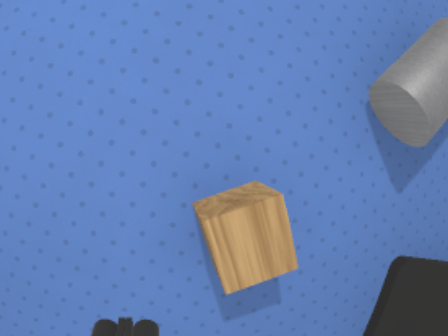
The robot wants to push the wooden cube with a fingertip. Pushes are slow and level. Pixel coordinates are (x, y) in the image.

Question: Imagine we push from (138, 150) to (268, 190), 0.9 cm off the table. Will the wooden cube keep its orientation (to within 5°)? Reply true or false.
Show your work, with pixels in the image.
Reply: In the image, it goes mostly right.
The center of mass is at (243, 233). Projected to the push's height, it's at (238, 228).
The push's line passes above the center of mass.
Pushing right, above the center of mass, turns it clockwise.
Answer: false
